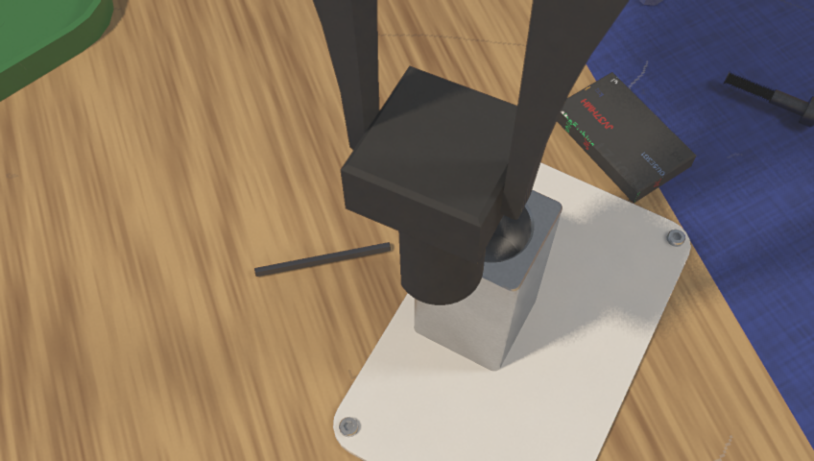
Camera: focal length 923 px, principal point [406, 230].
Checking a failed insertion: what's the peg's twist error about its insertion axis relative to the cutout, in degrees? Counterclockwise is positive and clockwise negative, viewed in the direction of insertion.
2°
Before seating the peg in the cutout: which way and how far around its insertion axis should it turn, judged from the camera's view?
clockwise 2°
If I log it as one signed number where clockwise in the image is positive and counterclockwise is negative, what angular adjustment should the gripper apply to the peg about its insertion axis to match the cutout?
2°
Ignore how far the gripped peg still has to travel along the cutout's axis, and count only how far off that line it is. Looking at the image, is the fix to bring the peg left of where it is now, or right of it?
The fix is to bring it right.
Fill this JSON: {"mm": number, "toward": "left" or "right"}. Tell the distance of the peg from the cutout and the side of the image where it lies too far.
{"mm": 10, "toward": "left"}
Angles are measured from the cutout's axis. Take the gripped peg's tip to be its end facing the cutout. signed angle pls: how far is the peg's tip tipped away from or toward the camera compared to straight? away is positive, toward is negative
-3°
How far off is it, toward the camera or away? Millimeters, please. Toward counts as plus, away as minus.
+18 mm
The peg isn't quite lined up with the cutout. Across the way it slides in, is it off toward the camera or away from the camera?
toward
